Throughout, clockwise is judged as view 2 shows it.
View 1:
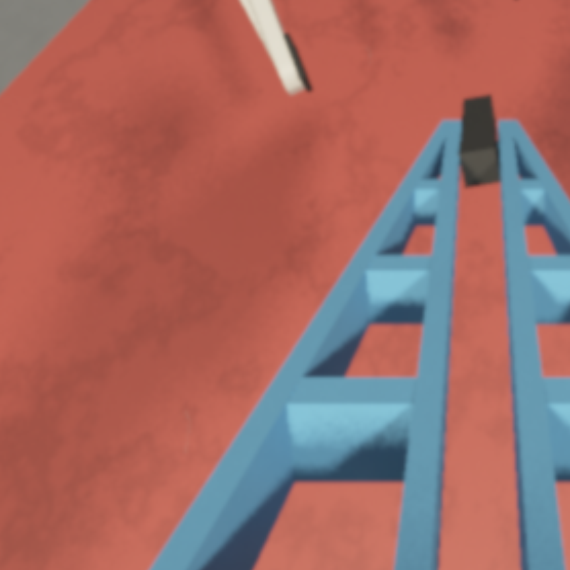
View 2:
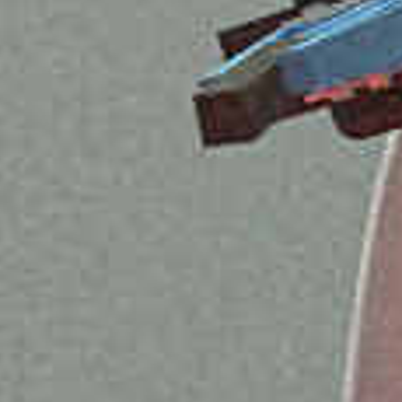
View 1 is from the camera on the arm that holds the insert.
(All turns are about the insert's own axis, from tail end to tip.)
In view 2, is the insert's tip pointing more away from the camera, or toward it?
Toward
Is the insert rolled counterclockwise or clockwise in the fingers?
Clockwise
